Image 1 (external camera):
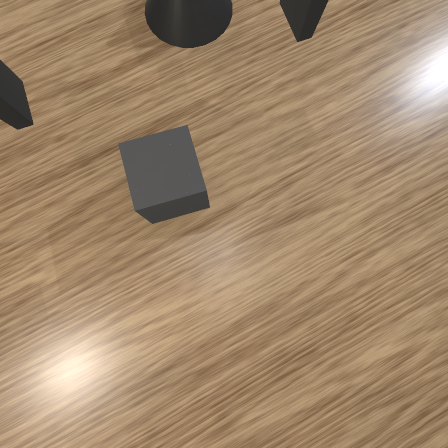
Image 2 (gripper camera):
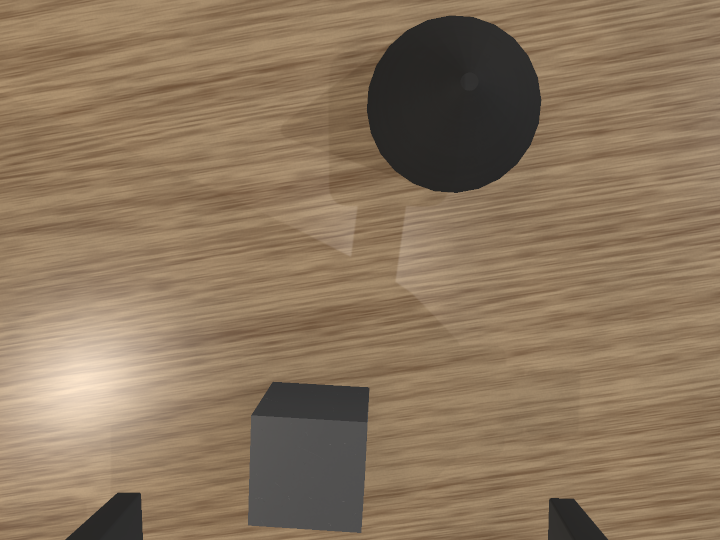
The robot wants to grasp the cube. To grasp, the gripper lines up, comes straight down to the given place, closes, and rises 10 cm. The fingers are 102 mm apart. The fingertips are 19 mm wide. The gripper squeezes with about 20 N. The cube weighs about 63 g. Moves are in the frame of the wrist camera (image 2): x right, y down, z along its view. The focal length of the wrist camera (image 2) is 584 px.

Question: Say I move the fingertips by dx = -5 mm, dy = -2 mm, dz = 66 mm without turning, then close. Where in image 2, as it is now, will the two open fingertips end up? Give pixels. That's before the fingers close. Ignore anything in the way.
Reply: (195, 441) and (474, 444)

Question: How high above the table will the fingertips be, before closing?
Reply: 35 mm

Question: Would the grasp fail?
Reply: No

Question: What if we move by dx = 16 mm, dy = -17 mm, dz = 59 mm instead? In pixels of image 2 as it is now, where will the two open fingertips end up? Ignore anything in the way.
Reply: (249, 405) and (539, 407)

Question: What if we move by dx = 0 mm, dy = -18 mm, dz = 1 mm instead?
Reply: (144, 453) and (546, 458)

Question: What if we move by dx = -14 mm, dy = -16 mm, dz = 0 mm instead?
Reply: (87, 463) and (491, 468)

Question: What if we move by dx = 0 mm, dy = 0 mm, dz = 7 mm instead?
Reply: (152, 516) and (539, 522)
